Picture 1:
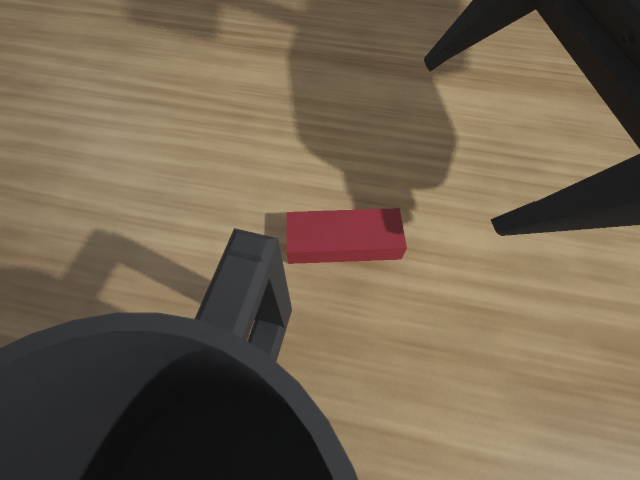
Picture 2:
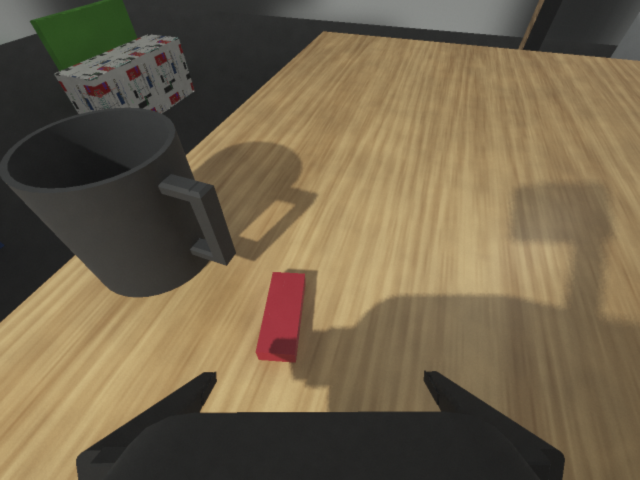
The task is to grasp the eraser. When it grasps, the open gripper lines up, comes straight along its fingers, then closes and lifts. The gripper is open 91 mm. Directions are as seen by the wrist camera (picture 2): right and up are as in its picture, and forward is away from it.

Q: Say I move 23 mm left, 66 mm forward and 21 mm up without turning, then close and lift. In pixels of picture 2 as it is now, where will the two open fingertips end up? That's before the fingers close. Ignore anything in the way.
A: [215, 299] and [354, 299]

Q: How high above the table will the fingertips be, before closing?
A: 10 mm

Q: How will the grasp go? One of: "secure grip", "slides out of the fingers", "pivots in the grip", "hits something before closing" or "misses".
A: secure grip

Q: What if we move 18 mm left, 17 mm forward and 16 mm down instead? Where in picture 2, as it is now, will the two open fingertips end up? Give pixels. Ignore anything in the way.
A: [192, 393] and [376, 392]

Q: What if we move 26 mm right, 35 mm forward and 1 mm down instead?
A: [285, 350] and [450, 349]

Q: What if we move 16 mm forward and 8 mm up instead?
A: [227, 345] and [412, 345]
